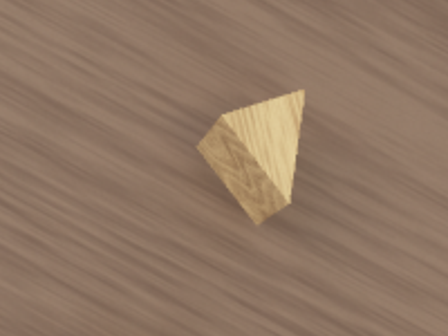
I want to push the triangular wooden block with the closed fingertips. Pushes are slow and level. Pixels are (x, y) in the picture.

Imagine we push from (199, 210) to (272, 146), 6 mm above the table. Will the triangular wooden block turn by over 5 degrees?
Yes
